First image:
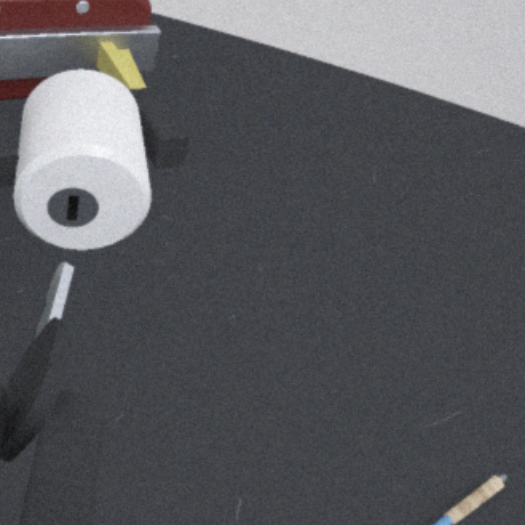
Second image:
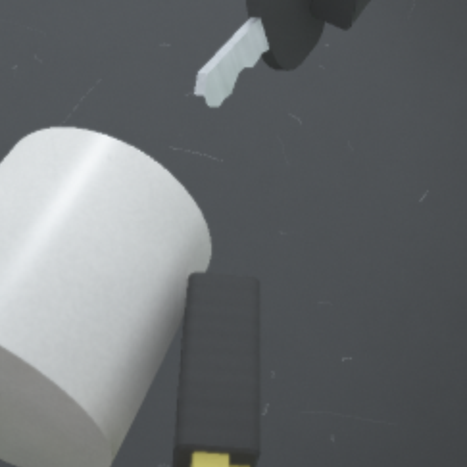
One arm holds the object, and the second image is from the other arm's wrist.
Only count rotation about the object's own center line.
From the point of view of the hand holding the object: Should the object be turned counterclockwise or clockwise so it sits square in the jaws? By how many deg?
Counterclockwise, 27°
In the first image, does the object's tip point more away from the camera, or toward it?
Away
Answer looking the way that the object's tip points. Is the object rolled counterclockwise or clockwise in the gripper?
Clockwise
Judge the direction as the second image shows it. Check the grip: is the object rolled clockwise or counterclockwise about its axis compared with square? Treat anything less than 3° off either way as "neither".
Counterclockwise
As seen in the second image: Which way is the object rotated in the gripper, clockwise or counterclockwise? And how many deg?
Counterclockwise, 27°
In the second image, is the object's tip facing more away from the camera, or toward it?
Toward
